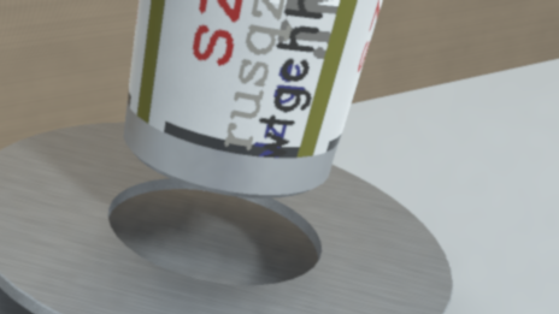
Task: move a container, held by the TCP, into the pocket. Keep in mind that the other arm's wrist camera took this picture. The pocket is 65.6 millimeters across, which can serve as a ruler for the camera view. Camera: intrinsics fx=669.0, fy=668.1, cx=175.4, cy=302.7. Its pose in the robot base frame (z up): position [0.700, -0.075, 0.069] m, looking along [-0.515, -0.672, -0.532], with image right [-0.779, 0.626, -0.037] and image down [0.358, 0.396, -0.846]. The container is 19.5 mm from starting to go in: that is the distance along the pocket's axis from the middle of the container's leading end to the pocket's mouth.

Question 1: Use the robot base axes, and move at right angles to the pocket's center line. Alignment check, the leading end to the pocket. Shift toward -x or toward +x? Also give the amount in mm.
5.3 mm +x
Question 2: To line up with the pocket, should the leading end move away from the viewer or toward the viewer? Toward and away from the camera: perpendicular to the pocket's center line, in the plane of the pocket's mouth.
toward
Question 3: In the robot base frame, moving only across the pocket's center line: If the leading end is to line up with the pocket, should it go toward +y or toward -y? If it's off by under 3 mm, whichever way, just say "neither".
+y
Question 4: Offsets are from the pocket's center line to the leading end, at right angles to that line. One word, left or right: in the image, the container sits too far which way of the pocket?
left
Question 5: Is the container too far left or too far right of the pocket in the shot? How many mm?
Left, 1.4 mm
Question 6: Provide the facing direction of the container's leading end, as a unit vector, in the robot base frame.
[0.12, -0.15, -0.98]
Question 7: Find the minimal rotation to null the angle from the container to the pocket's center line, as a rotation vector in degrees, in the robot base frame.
[0, 0, 0]
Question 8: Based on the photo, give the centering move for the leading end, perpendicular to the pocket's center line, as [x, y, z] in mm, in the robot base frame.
[5.3, 6.9, -0.4]
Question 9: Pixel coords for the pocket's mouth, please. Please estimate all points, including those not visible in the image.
x=215, y=225
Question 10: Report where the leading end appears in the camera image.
x=225, y=153
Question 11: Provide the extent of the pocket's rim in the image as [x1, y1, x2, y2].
[108, 178, 321, 285]
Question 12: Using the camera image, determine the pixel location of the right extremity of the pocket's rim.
x=321, y=246
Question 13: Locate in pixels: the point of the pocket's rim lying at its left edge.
x=110, y=203
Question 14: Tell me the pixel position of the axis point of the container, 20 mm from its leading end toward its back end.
x=239, y=87
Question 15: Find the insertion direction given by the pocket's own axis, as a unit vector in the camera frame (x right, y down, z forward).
[-0.15, 0.81, 0.56]
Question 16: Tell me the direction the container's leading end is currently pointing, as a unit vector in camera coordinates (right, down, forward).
[-0.15, 0.81, 0.56]
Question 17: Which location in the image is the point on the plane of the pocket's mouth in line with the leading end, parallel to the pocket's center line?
x=213, y=212
